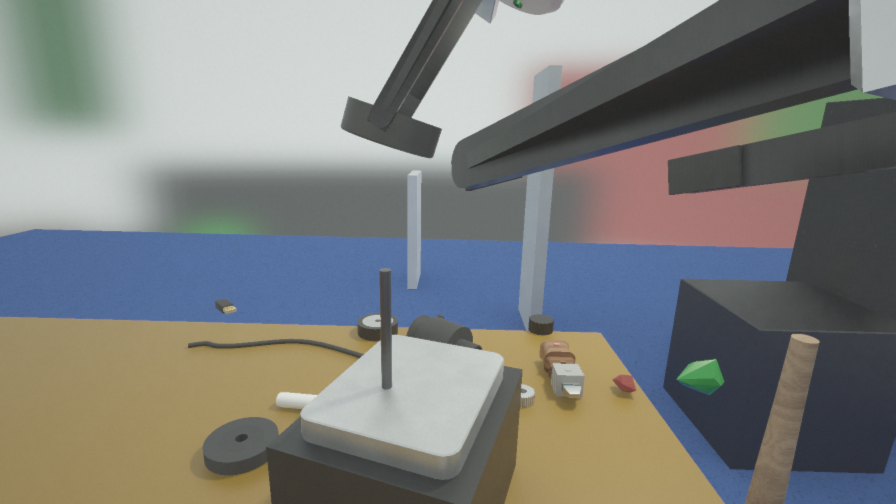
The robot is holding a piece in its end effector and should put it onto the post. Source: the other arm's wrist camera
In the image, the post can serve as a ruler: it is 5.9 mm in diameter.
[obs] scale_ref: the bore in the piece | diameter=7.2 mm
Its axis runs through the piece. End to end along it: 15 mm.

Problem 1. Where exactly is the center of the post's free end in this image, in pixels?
(385, 269)

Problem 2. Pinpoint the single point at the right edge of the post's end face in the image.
(391, 269)

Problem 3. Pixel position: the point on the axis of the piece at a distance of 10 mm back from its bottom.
(393, 122)

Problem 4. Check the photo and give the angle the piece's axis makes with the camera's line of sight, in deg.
86°

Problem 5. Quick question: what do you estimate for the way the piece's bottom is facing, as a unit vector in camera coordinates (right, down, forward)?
[-0.32, 0.92, 0.24]

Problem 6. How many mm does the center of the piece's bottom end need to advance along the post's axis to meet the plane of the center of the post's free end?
63.1 mm
